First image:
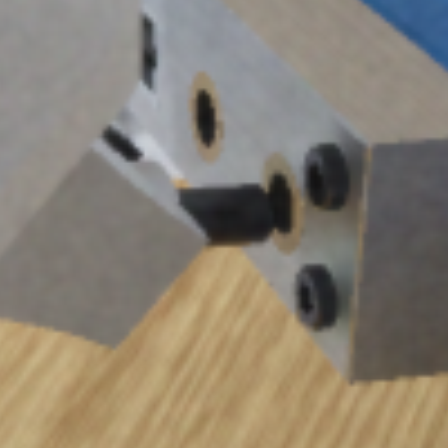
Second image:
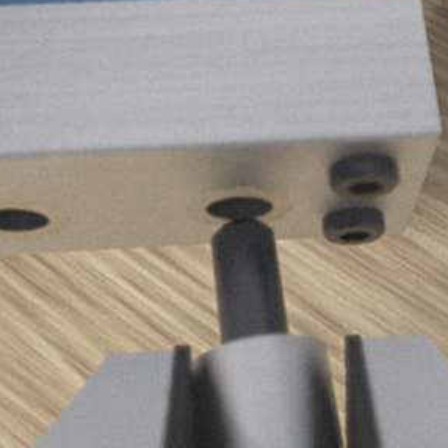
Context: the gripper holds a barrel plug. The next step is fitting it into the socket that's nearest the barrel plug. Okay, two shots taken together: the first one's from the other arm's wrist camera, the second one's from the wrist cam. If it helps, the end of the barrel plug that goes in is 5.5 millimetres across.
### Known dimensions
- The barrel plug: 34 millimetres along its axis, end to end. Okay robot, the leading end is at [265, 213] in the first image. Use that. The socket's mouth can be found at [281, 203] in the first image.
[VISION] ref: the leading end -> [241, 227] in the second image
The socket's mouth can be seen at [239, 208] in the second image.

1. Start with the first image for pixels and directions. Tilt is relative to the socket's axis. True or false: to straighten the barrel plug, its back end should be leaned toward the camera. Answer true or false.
false
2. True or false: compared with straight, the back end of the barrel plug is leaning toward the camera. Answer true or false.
true
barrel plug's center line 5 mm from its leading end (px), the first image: [215, 216]
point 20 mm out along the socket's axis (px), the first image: [68, 224]
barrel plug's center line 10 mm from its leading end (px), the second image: [256, 346]
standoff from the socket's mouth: 1.5 mm
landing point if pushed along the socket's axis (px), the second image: [240, 211]
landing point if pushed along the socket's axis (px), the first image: [281, 212]
